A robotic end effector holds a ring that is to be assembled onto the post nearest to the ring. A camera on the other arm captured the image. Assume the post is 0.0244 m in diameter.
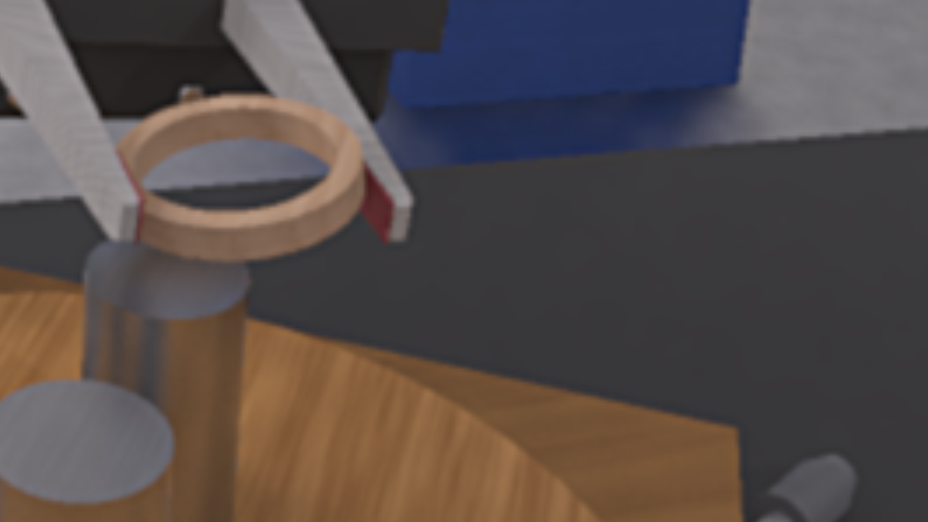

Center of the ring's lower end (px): (237, 189)
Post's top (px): (167, 272)
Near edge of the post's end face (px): (162, 318)
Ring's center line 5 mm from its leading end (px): (234, 160)
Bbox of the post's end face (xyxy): [85, 229, 249, 319]
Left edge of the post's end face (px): (85, 265)
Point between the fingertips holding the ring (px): (266, 222)
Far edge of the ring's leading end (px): (238, 127)
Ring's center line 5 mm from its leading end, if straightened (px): (239, 159)
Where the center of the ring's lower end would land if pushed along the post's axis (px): (233, 249)

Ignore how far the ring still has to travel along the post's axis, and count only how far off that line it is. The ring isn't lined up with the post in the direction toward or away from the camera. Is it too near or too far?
Too far

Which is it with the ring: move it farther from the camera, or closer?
Move it closer to the camera, 8 mm.

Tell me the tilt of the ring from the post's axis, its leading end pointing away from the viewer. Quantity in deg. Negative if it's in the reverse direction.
3

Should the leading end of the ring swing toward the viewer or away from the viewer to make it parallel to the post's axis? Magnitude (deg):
Toward, 3 degrees

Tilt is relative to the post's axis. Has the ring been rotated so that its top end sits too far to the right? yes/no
no

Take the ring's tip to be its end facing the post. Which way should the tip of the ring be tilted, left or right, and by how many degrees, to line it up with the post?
Left, 8 degrees

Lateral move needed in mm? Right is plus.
-10 mm

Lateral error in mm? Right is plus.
10 mm
